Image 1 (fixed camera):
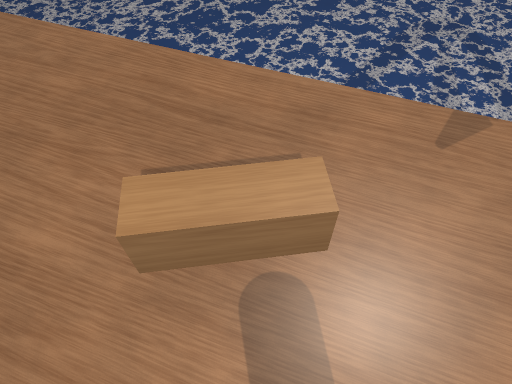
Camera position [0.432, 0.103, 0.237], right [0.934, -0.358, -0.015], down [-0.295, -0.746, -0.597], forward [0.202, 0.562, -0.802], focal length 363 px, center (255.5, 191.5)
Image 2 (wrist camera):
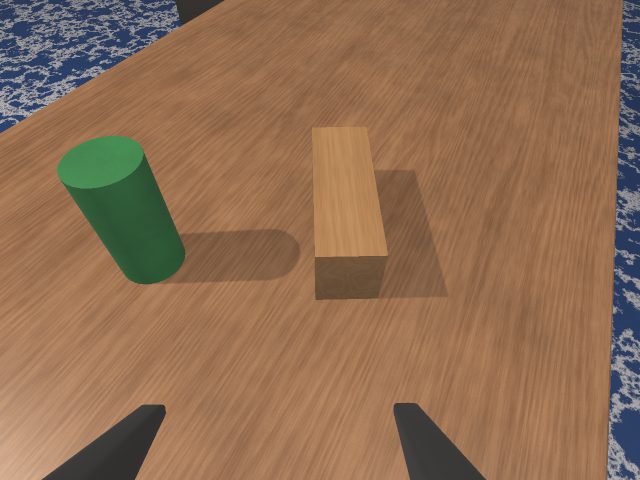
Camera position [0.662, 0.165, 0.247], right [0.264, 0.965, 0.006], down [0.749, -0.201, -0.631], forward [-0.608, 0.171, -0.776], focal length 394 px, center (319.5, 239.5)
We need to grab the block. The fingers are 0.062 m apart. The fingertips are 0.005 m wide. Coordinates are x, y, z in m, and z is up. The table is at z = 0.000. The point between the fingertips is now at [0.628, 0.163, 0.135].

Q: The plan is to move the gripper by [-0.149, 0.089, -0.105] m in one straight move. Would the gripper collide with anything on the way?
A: Yes
